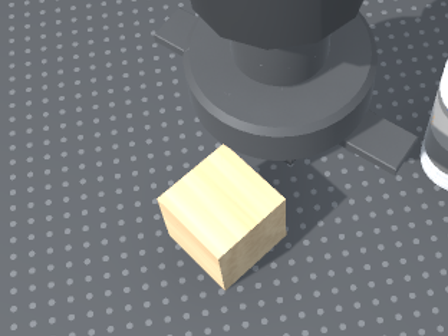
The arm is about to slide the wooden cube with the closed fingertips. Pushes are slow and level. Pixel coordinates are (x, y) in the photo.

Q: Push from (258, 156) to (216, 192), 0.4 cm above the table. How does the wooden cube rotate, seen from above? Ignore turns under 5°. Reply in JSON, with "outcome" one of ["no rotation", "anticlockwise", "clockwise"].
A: {"outcome": "anticlockwise"}
